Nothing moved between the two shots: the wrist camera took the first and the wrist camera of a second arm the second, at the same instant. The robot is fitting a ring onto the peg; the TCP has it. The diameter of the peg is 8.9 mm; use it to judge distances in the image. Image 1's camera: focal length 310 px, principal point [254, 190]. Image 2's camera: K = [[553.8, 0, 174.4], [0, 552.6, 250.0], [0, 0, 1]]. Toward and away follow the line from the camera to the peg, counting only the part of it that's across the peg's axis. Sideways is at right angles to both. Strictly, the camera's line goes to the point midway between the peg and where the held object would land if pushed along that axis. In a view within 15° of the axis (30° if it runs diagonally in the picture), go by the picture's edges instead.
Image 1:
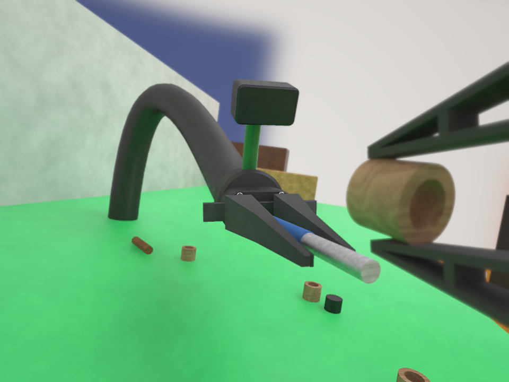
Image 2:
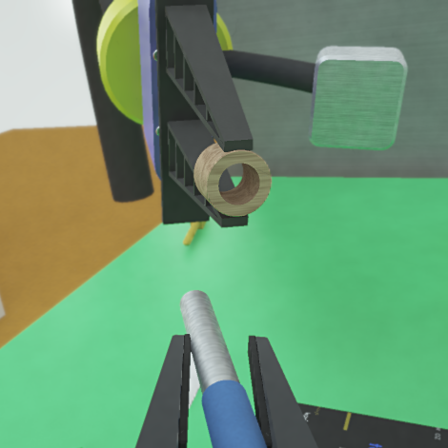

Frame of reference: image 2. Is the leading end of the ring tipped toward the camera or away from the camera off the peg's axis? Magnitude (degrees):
2 deg toward
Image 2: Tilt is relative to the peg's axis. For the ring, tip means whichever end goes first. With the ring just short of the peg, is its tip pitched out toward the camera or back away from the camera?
Out toward the camera
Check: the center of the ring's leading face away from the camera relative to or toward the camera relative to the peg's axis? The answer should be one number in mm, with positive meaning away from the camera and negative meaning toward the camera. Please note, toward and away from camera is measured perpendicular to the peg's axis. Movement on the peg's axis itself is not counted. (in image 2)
-21.5
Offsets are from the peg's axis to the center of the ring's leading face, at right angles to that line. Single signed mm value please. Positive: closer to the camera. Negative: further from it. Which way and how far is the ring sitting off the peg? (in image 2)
21.5
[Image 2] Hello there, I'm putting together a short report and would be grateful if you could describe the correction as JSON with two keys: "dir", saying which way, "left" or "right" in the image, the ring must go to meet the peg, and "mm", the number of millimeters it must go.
{"dir": "left", "mm": 26.6}
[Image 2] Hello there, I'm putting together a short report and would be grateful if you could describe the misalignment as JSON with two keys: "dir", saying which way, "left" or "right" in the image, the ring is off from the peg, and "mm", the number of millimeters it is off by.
{"dir": "right", "mm": 26.6}
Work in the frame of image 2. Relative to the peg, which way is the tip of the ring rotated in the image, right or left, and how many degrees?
Right, 5 degrees
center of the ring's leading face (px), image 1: [372, 192]
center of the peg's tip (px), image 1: [371, 271]
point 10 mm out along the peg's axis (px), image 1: [392, 282]
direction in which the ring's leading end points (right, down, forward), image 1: [-0.43, -0.17, 0.89]
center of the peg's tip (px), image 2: [195, 303]
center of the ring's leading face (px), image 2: [239, 184]
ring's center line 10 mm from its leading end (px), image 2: [230, 177]
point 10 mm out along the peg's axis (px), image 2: [190, 287]
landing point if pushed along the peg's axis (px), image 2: [251, 200]
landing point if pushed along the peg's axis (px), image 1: [339, 187]
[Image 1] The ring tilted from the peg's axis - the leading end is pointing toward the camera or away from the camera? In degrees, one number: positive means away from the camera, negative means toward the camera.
-5
